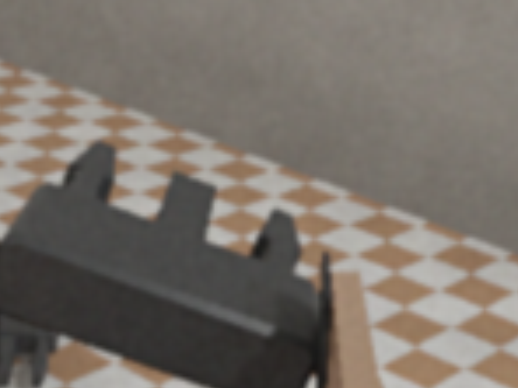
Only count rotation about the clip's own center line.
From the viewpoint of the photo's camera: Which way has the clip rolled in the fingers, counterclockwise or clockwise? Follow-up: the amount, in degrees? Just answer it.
clockwise, 19 degrees

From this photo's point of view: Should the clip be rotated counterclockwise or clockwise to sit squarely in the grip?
counterclockwise
